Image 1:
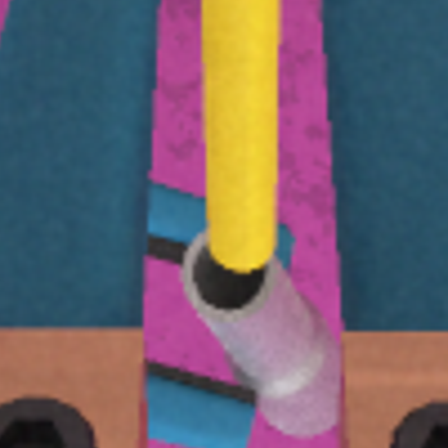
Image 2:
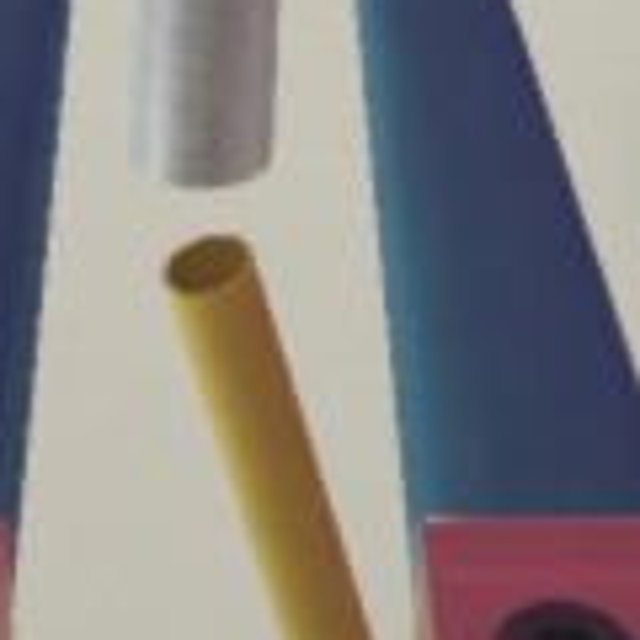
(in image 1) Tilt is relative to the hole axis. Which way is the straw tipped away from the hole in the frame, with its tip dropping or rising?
dropping

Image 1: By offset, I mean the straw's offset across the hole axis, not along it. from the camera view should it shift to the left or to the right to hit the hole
to the left

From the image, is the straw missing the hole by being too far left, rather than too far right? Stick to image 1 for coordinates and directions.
No

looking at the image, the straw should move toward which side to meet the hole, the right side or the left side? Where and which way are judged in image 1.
the left side

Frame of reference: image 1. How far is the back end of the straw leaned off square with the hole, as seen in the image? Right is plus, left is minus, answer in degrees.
10°
